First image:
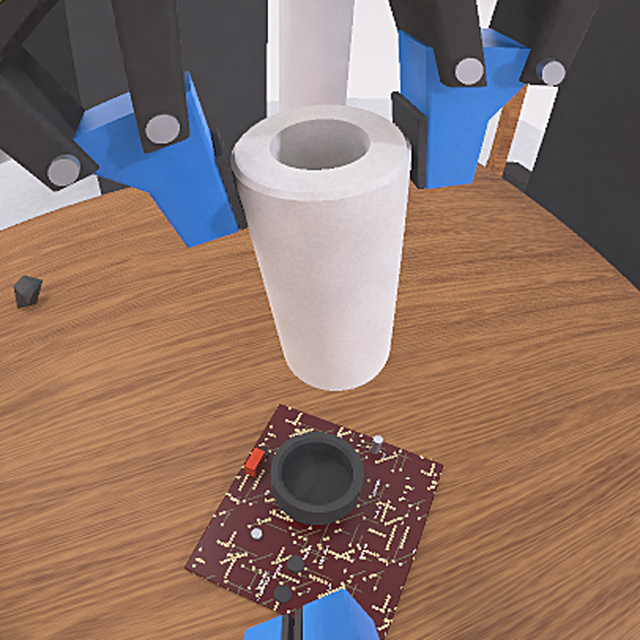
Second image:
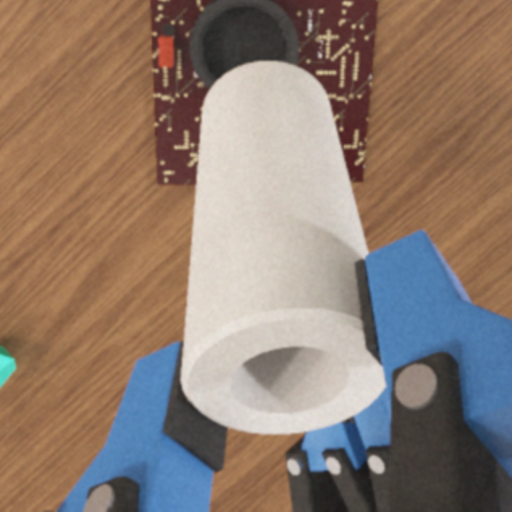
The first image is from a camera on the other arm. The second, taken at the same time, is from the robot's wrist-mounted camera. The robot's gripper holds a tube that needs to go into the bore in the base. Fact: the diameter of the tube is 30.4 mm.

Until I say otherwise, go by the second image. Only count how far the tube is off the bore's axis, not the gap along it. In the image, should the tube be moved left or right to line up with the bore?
Left

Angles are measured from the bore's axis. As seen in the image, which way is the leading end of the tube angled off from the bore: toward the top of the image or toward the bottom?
top

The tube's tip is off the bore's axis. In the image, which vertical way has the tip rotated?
Up

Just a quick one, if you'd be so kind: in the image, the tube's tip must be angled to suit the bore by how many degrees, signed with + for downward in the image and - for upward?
+16.6°

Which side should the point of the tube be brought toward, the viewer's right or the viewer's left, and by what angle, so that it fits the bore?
The viewer's left, 1.8°

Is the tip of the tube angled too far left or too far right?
Too far right

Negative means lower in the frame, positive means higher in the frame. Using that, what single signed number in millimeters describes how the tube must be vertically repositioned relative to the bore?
+2 mm
